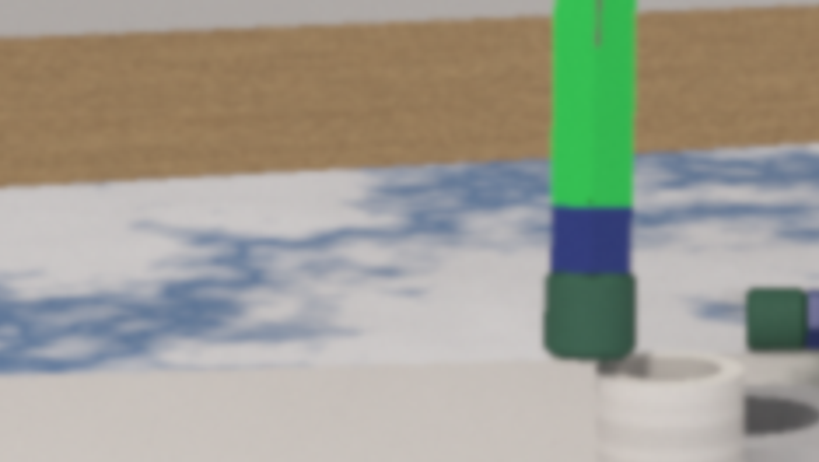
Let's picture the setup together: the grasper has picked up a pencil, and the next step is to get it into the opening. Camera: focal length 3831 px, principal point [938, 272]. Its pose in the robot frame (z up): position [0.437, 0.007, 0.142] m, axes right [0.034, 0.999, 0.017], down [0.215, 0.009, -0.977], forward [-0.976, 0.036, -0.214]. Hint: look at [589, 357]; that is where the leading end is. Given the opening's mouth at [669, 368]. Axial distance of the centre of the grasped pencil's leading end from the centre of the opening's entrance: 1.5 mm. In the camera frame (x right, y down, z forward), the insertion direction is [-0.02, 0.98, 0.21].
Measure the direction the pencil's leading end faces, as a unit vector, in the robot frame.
[0.11, -0.01, -0.99]
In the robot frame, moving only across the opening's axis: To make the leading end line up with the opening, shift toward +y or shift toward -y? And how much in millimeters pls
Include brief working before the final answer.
Move to the right ≈ 8.8 mm, along [-0.04, 1.00, 0.00]
Move further from the camera ≈ 0.7 mm, along [-1.00, -0.04, 0.00]
y: 8.8 × 1.0 + 0.7 × -0.04 = 8.8 mm
Answer: +y, 8.8 mm
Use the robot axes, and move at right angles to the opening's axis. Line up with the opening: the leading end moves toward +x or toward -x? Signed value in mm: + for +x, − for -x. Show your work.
Move to the right ≈ 8.8 mm, along [-0.04, 1.00, 0.00]
Move further from the camera ≈ 0.7 mm, along [-1.00, -0.04, 0.00]
x: 8.8 × -0.04 + 0.7 × -1.0 = -1.1 mm
Answer: -1.1
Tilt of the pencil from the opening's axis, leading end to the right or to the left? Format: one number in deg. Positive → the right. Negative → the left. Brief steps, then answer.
Leading end at [589, 357]
30 mm back along its center line: [593, 85]
If it were straight, that would be at [588, 88]
The difference has a component of 4.7 px to the right
At about 9.21 px/mm, that's 4.7 / 9.21 = 0.5 mm
Its rear end leans asin(0.5 / 30) = 1° that way, so its leading end points to the left
Answer: -1
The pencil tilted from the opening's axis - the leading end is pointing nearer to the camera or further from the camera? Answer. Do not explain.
nearer
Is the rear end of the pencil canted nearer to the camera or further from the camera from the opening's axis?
further
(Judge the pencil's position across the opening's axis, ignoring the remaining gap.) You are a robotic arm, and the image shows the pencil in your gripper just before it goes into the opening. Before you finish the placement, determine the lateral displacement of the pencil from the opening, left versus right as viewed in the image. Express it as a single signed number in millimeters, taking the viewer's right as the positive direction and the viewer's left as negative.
-8.8 mm
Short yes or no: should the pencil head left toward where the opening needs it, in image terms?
No
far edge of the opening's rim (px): [669, 356]
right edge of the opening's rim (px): [722, 368]
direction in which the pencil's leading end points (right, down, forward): [-0.02, 0.99, 0.10]
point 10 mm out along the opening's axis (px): [669, 280]
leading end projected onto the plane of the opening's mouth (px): [589, 370]
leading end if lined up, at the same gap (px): [669, 355]
